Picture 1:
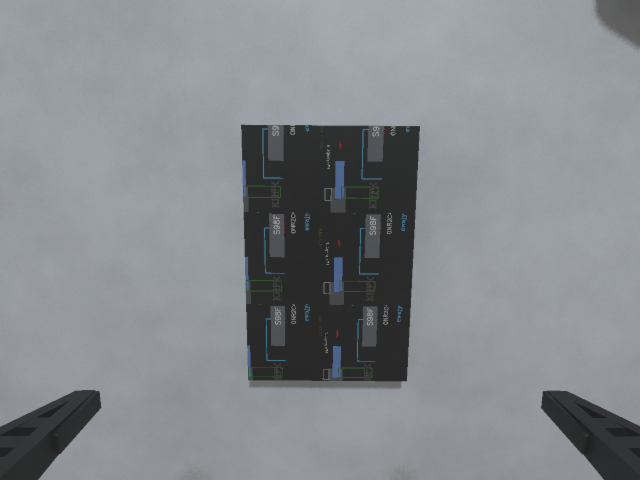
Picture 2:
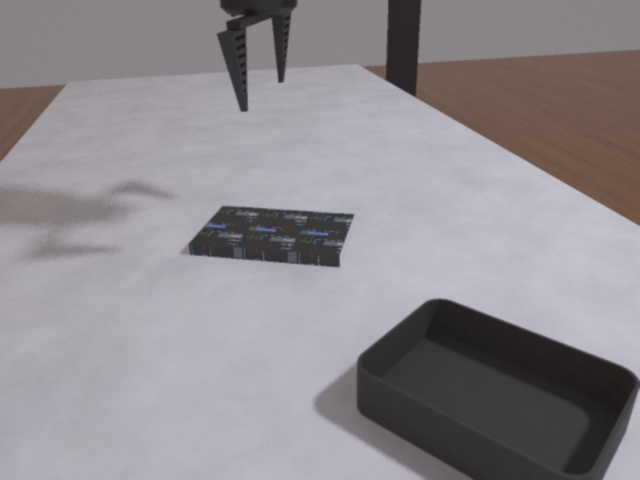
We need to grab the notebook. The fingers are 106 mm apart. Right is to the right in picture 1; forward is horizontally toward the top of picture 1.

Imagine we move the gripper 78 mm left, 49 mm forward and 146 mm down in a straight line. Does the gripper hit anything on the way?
Yes
